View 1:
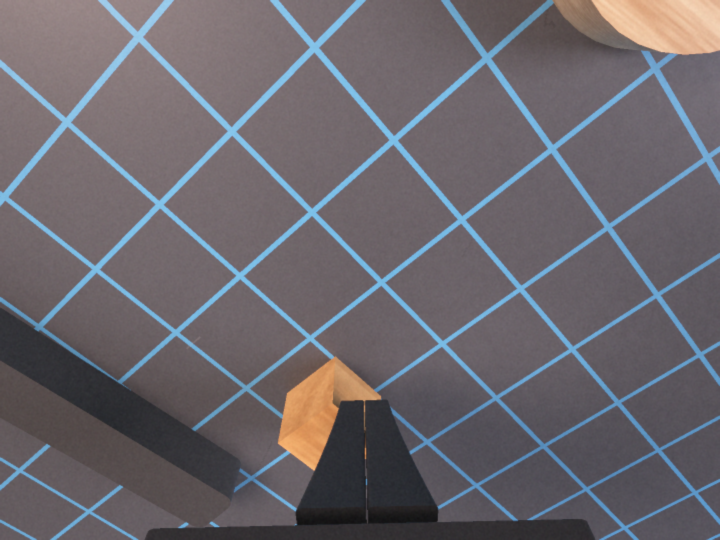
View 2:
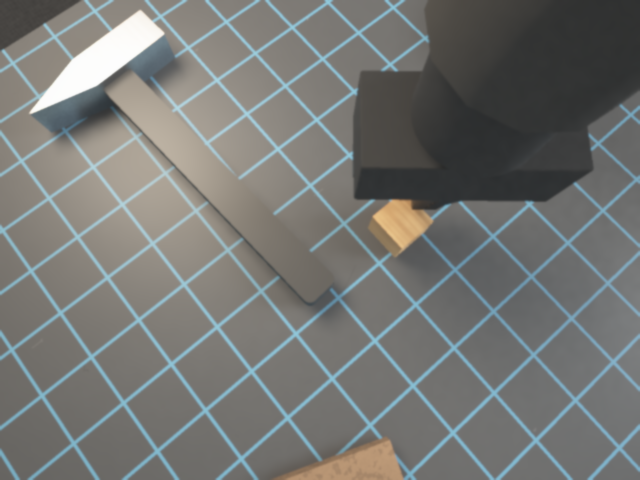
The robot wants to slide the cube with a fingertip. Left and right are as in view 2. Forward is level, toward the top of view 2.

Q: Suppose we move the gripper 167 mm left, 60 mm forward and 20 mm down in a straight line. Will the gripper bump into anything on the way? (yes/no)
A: yes
